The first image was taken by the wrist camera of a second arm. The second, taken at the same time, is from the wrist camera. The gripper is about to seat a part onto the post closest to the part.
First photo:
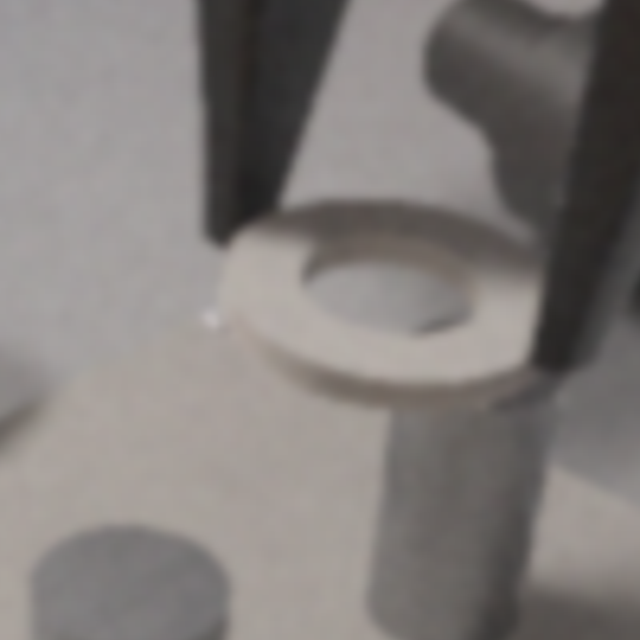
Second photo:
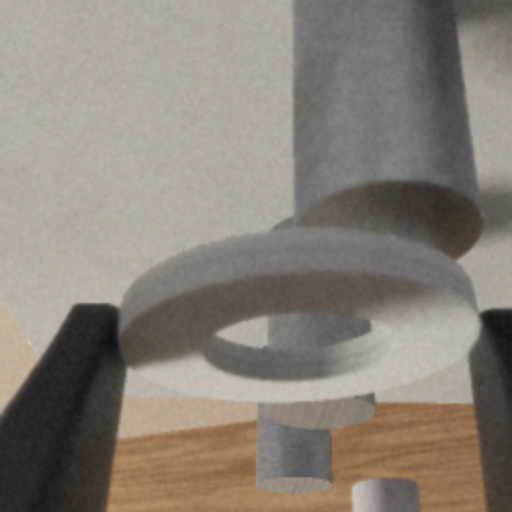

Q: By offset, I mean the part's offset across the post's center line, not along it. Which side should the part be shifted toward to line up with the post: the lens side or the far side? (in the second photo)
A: the lens side
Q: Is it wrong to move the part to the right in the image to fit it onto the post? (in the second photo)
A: No
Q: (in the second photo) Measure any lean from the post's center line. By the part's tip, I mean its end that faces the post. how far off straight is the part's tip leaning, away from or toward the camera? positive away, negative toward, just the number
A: -2°
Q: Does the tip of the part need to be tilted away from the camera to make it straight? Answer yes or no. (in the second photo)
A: yes
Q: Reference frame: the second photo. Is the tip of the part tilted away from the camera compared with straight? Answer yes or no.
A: no
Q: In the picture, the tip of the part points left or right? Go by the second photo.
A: left
